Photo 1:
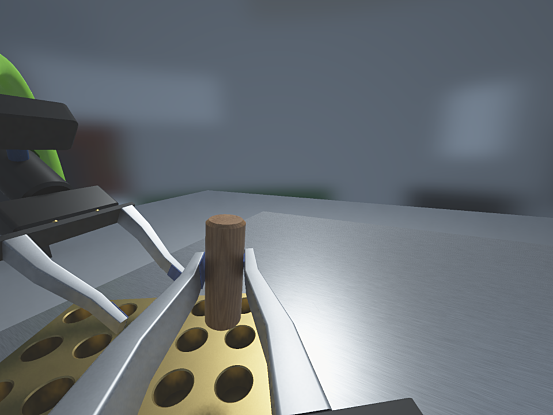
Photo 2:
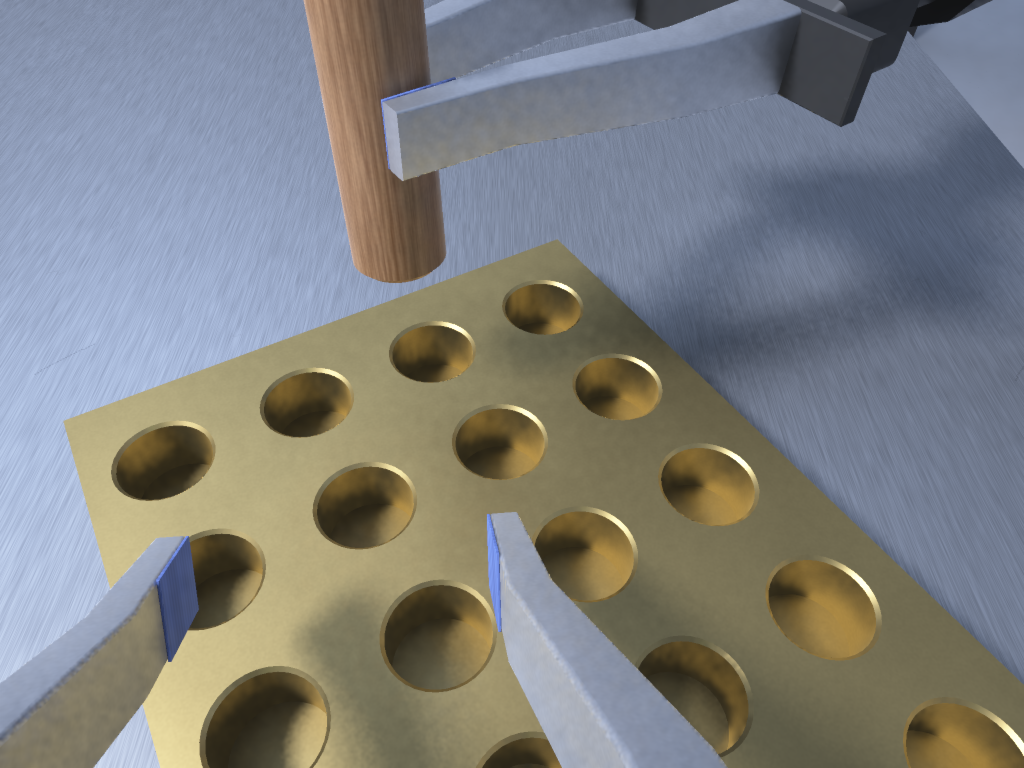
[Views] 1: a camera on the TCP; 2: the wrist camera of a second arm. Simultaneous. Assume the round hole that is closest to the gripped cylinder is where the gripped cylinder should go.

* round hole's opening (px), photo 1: [234, 382]
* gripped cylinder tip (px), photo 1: [223, 319]
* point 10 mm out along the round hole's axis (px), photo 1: [233, 370]
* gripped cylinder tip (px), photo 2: [400, 260]
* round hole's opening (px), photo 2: [432, 350]
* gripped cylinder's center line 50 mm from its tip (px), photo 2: [373, 63]
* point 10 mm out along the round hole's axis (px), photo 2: [430, 327]
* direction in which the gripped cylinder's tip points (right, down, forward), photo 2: [0.02, 0.74, 0.67]
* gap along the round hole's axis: 43.0 mm
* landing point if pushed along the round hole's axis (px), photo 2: [413, 374]
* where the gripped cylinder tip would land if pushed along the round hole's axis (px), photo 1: [227, 370]
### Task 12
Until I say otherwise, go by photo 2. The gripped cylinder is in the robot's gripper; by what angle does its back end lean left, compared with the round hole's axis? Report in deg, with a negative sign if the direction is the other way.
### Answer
+1
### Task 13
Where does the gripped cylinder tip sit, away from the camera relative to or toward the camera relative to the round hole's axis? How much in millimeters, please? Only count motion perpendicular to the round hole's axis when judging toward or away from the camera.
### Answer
toward, 9.1 mm
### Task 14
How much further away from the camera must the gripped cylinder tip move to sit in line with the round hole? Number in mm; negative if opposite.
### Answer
+9.1
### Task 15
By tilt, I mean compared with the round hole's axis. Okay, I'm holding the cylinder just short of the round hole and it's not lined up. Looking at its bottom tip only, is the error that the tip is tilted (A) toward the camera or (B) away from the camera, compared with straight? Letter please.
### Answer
A
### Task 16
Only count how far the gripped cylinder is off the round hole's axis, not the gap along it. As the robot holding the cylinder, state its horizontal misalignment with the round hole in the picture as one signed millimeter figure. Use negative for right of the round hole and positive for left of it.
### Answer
+6.5 mm
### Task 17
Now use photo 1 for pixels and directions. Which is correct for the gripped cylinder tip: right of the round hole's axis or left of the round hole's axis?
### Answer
left
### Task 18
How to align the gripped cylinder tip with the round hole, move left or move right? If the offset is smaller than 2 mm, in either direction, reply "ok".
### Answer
right
